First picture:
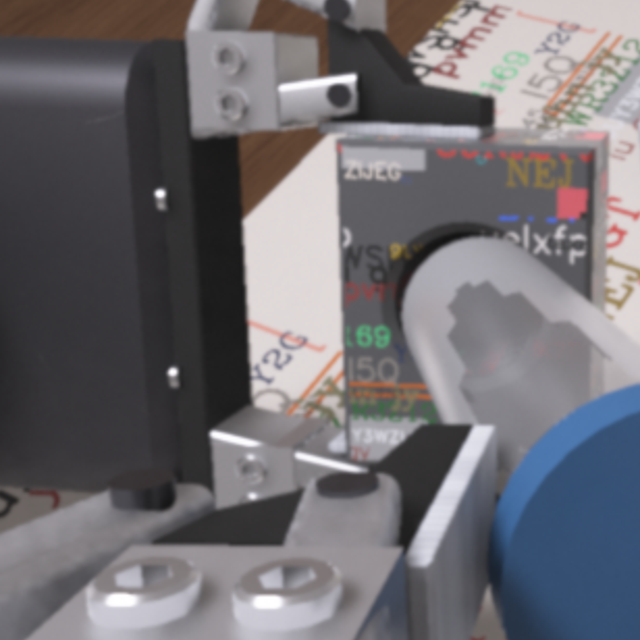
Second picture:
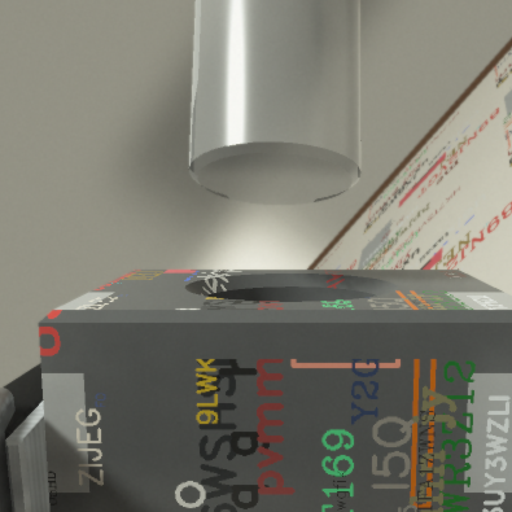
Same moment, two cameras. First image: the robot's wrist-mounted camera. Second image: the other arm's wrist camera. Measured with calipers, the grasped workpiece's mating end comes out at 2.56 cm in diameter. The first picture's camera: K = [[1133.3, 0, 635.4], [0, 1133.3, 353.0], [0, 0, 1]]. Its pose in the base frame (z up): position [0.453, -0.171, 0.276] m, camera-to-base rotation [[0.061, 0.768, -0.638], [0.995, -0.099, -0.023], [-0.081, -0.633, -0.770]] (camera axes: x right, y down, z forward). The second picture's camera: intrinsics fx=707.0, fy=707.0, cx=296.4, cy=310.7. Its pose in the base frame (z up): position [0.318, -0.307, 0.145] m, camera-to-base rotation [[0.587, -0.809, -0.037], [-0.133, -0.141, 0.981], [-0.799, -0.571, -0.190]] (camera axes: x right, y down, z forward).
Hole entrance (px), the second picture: [291, 285]
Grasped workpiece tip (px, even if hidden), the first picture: [480, 313]
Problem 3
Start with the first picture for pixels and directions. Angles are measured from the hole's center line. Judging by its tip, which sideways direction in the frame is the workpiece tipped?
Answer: Left
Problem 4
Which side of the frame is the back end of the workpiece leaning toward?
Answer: Right
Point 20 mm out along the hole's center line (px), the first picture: [446, 333]
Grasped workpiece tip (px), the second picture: [275, 181]
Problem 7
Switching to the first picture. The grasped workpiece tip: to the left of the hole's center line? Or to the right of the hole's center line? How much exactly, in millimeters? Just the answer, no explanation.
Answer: 4.8 mm right
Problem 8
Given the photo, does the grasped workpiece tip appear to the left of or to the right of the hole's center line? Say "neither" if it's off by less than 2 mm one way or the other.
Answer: Right
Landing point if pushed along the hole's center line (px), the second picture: [275, 281]
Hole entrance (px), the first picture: [467, 308]
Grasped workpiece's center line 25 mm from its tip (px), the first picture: [510, 352]
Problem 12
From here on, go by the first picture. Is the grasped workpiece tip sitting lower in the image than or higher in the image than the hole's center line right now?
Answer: Higher
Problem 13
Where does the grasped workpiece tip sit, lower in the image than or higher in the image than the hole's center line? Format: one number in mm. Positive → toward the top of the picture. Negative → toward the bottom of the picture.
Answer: 2.3
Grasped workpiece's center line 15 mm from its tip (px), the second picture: [276, 87]
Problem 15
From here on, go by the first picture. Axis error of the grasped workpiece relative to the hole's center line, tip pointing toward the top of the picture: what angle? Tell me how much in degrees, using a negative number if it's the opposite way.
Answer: 1
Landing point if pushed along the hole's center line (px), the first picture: [493, 295]
